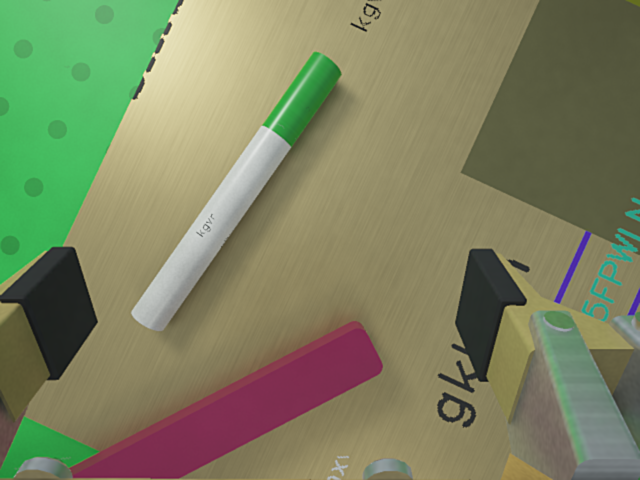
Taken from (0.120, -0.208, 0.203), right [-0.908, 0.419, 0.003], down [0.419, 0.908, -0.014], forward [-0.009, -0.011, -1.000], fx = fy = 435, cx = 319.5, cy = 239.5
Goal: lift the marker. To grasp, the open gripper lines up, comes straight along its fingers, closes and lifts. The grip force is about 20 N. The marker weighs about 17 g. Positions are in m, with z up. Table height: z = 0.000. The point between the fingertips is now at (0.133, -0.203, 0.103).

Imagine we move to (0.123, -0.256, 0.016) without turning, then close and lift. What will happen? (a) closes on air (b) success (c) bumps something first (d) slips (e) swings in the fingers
d

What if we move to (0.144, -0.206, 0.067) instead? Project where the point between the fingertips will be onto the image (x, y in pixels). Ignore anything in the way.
(250, 282)

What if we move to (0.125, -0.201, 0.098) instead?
(311, 281)

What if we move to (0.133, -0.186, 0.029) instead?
(311, 308)

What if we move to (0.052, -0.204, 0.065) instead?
(516, 168)
